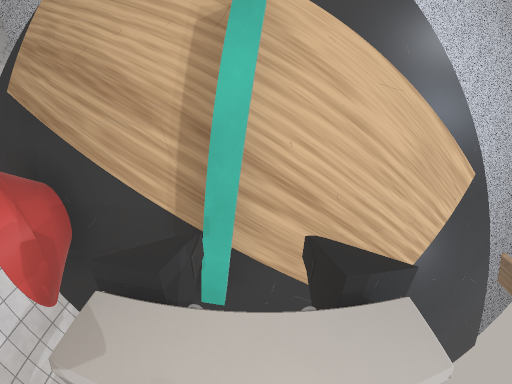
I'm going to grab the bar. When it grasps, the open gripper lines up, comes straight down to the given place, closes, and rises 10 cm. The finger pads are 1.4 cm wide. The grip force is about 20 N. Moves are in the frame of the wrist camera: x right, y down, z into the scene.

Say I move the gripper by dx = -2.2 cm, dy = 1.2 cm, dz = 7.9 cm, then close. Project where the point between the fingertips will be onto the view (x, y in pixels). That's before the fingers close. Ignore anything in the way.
(229, 237)

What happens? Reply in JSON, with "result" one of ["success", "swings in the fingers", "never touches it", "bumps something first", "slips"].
{"result": "success"}
